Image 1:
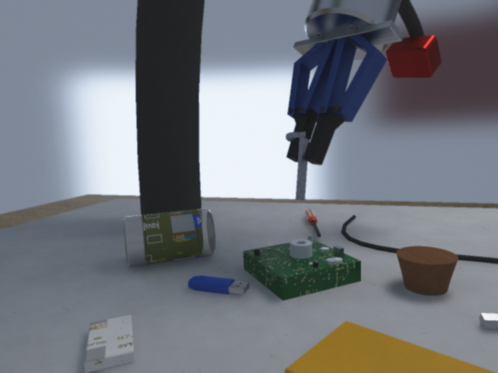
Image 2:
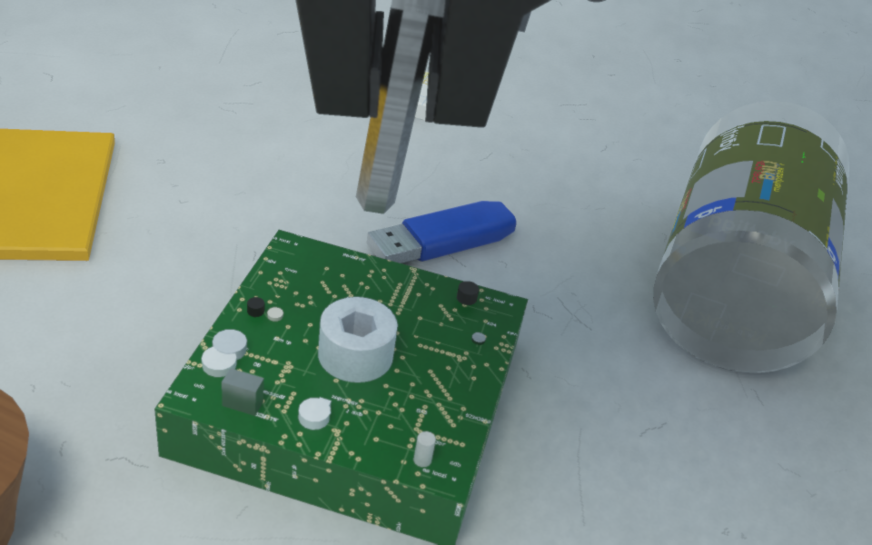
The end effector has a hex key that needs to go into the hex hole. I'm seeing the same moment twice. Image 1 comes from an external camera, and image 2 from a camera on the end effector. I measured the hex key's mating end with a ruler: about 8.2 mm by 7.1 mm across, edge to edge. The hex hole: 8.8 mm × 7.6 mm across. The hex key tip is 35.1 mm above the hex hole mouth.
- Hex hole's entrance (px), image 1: (301, 242)
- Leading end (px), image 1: (300, 199)
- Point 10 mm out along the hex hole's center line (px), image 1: (300, 230)
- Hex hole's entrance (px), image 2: (359, 321)
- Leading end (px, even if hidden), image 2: (375, 201)
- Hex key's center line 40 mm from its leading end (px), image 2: (406, 48)
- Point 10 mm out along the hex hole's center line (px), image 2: (362, 289)
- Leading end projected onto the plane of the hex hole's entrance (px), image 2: (361, 324)
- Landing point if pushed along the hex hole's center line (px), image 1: (301, 241)

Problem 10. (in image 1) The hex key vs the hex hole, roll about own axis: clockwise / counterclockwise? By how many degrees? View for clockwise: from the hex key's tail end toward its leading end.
Counterclockwise, 15 degrees

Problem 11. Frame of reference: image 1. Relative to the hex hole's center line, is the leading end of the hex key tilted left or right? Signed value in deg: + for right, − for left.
-5

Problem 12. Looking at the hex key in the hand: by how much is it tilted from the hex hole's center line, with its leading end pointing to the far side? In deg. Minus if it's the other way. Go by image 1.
-11

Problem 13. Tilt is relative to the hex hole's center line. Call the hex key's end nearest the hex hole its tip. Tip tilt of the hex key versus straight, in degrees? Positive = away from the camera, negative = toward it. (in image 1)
-11°

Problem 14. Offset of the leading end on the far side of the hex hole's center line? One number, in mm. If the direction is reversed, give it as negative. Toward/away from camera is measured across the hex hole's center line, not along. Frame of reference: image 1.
0.9

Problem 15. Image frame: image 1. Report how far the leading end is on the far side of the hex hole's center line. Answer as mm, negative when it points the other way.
0.9

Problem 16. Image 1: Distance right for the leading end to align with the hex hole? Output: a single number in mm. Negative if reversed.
-0.1

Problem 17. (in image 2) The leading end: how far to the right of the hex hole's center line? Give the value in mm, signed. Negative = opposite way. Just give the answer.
0.6
